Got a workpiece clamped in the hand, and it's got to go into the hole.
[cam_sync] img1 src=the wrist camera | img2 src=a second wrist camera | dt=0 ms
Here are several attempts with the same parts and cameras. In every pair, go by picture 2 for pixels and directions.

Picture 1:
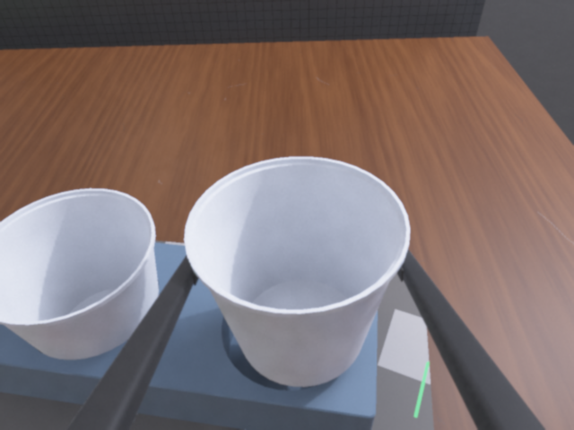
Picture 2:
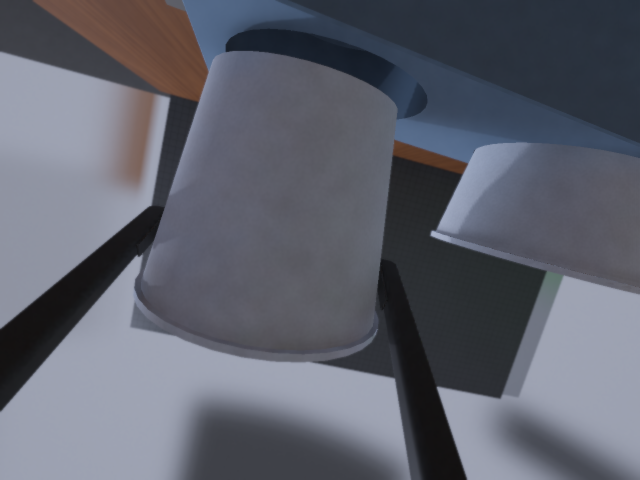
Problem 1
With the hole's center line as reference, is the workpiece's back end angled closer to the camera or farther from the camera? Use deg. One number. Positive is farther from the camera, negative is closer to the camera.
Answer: 1.7
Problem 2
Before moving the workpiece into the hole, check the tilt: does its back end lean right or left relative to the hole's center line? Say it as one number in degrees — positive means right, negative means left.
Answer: 1.1
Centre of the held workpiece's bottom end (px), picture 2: (307, 94)
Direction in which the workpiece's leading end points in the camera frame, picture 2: [0.23, -0.96, -0.17]

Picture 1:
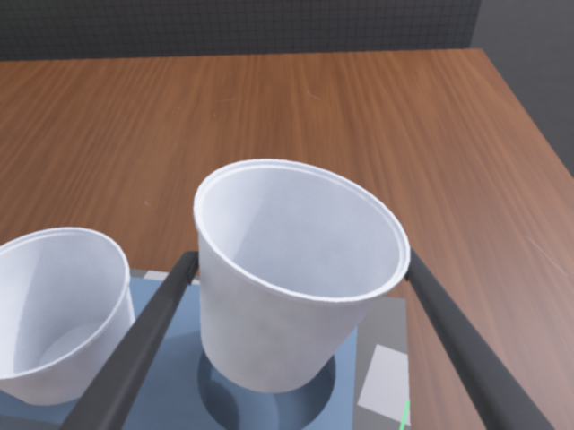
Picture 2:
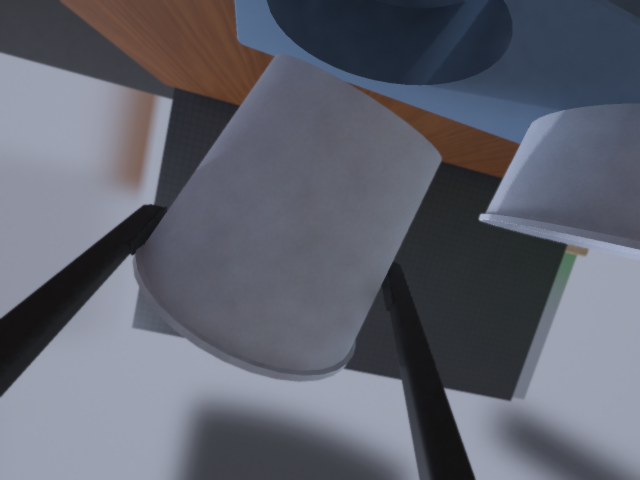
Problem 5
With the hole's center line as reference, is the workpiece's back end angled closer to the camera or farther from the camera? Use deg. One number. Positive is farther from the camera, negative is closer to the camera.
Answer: 6.3
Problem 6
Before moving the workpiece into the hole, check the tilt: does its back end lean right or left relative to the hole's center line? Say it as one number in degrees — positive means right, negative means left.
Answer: -16.9
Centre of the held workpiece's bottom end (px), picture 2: (358, 113)
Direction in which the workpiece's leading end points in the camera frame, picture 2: [0.51, -0.83, -0.24]
